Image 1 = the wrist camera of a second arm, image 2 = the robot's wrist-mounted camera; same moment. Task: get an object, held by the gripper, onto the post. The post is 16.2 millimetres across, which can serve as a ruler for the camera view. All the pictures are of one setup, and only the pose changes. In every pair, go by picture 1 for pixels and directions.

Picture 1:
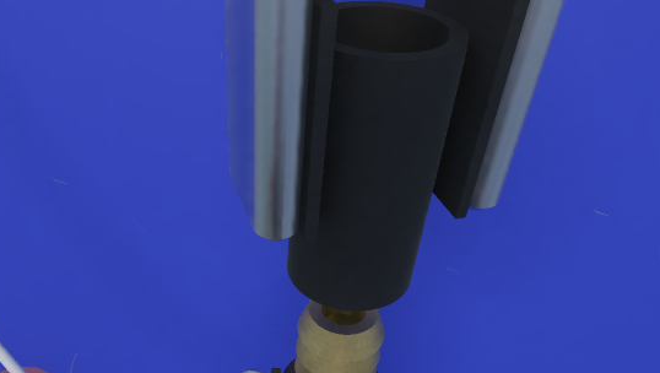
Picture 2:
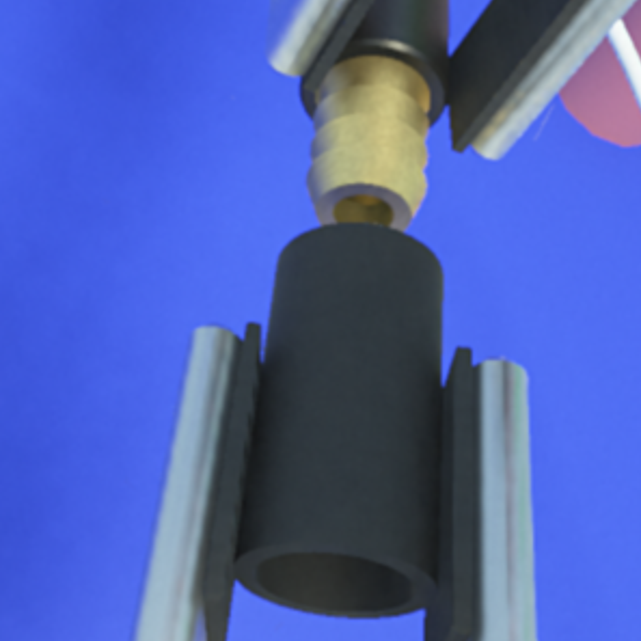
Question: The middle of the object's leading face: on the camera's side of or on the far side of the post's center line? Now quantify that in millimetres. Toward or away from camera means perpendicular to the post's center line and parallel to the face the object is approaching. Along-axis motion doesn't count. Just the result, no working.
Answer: 0.0 mm

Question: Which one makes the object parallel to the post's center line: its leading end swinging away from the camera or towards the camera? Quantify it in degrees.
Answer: 0°

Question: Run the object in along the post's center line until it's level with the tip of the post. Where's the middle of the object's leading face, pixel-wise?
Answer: (343, 309)

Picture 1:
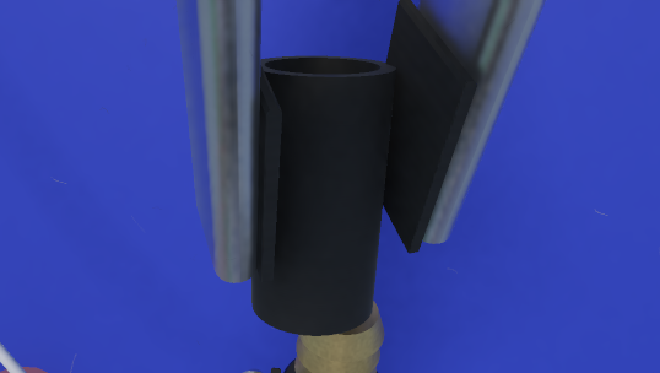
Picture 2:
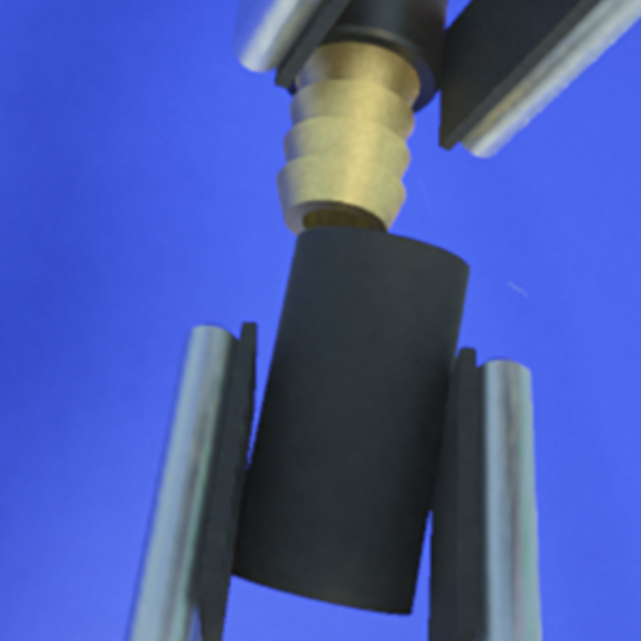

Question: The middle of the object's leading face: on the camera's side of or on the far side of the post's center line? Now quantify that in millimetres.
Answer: 2.4 mm to the camera's side

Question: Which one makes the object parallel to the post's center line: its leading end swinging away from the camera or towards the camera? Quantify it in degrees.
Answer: 14° away

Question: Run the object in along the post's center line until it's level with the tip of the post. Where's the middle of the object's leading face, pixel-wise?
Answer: (311, 314)

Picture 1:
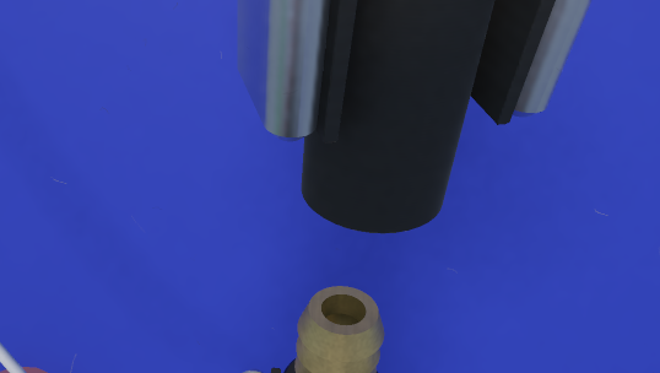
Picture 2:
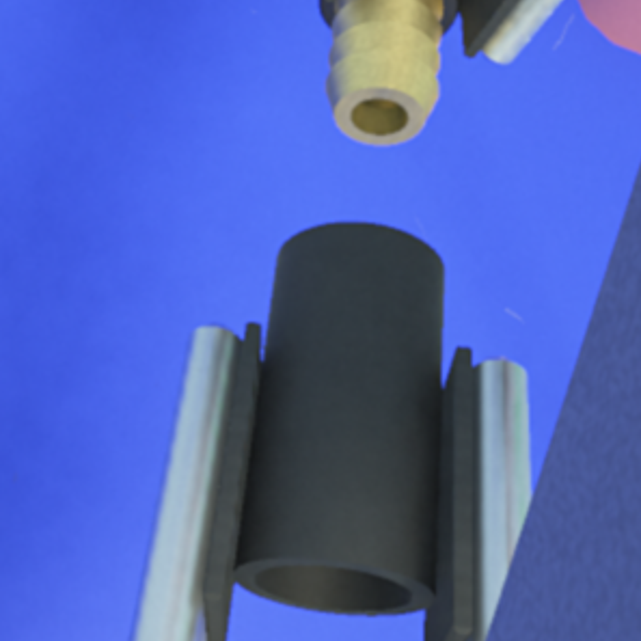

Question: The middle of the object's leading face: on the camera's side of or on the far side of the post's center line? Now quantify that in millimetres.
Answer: 1.1 mm to the camera's side

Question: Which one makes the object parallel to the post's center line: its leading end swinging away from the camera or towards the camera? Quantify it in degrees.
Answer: 0°

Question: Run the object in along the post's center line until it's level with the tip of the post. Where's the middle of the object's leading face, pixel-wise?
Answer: (352, 315)

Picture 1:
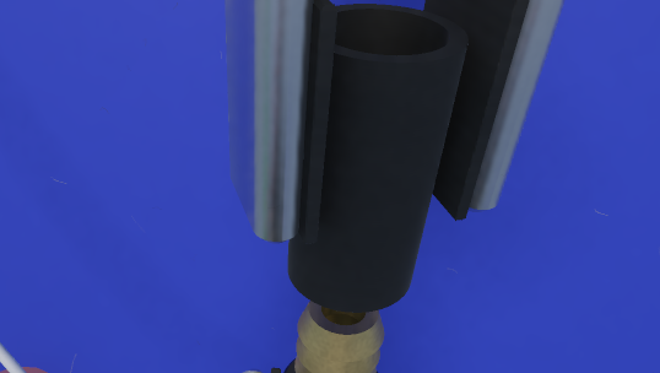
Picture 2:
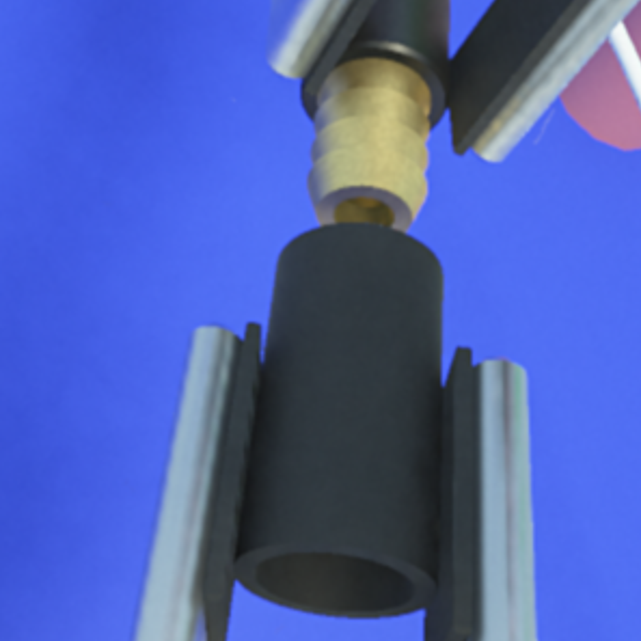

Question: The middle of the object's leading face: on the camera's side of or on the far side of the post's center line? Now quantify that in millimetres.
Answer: 0.0 mm

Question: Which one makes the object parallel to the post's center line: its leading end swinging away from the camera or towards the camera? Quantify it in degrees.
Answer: 0°

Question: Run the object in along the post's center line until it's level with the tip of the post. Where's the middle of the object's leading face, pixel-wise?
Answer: (343, 309)
